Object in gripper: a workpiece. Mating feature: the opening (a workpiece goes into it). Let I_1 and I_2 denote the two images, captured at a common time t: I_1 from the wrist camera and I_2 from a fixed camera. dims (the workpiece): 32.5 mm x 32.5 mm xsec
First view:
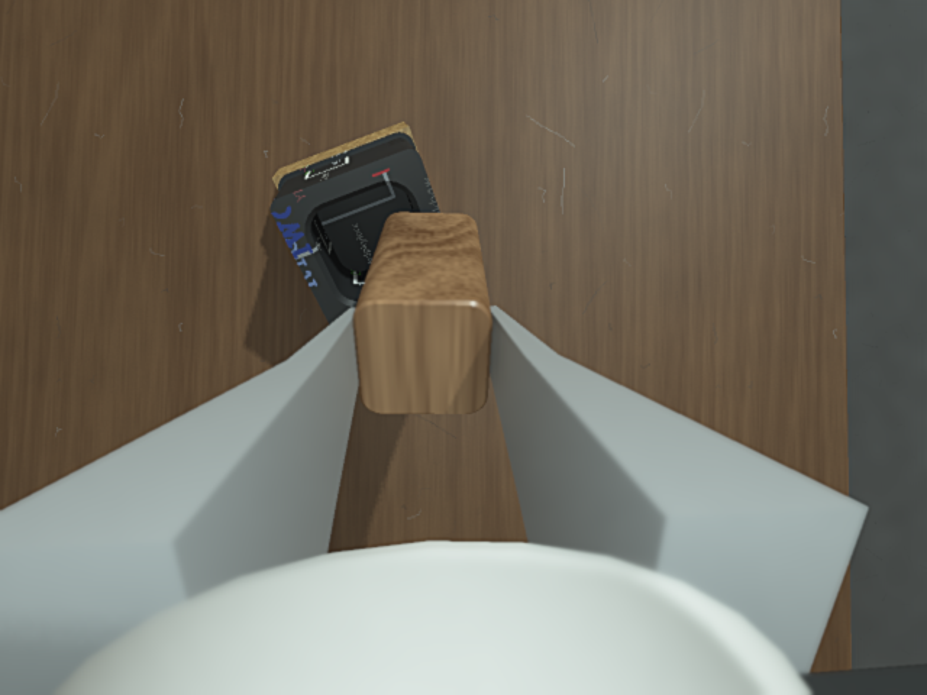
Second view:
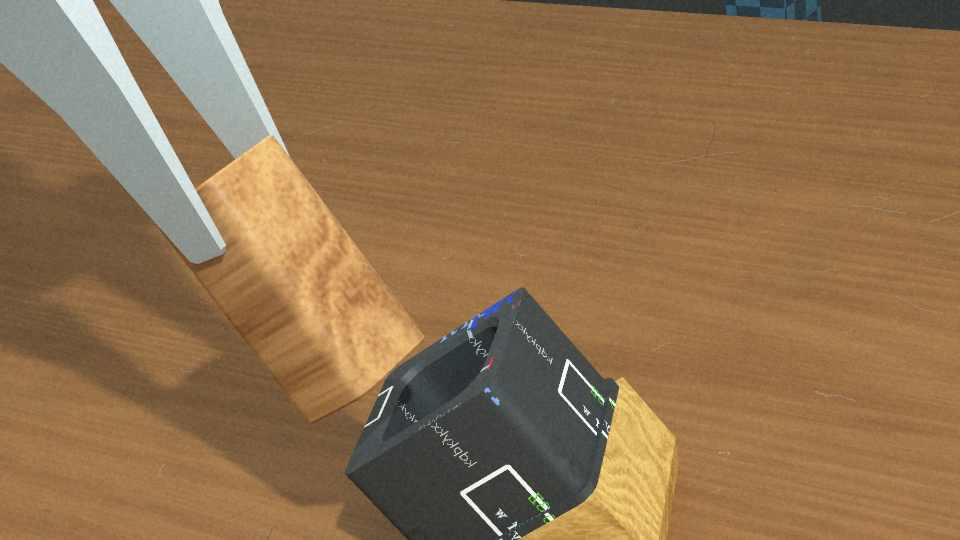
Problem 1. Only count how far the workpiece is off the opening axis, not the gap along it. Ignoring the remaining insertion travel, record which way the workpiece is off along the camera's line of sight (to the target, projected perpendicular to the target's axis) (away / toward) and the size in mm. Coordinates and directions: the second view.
Toward, 13.1 mm
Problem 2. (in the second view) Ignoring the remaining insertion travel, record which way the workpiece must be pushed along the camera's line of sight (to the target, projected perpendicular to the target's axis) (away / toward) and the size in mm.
Away, 13.1 mm
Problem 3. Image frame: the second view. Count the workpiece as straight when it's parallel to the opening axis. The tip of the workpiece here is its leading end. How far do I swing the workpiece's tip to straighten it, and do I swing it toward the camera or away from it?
8.2°, away from the camera
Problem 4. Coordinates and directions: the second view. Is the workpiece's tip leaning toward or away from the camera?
It's leaning toward the camera.
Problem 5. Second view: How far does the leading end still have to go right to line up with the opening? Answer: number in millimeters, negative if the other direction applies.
+15.1
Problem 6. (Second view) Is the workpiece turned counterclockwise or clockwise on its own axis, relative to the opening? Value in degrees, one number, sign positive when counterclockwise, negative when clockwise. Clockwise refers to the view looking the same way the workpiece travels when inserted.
-19.6
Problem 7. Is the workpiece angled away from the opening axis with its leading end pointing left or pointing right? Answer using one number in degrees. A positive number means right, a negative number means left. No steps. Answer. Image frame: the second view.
-5.3
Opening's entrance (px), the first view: (373, 247)
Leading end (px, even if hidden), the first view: (431, 257)
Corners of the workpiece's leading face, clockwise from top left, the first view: (386, 213), (475, 215), (472, 296), (390, 295)
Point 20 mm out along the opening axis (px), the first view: (375, 263)
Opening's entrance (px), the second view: (436, 378)
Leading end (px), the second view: (367, 381)
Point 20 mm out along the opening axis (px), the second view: (392, 330)
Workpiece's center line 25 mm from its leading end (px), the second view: (314, 311)
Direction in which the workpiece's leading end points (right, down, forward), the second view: [0.59, 0.80, 0.12]
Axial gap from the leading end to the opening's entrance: 17.1 mm
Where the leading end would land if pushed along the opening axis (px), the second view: (406, 424)
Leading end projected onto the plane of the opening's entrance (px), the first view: (425, 243)
